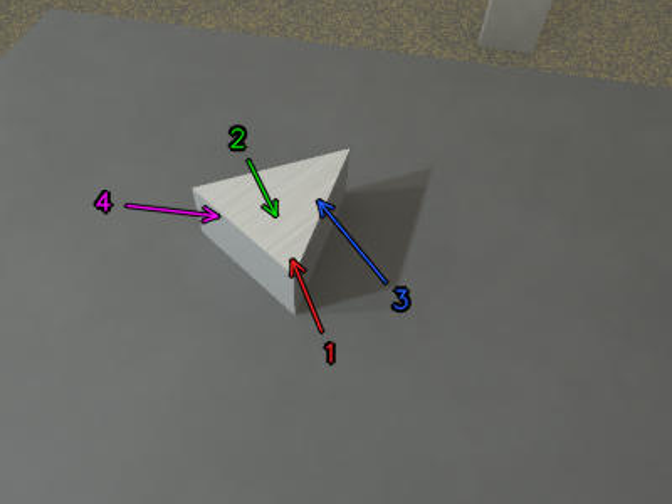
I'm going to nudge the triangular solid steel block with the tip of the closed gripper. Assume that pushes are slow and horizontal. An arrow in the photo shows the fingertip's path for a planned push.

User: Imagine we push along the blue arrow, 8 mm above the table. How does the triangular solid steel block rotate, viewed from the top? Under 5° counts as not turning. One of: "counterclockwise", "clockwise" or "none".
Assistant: counterclockwise
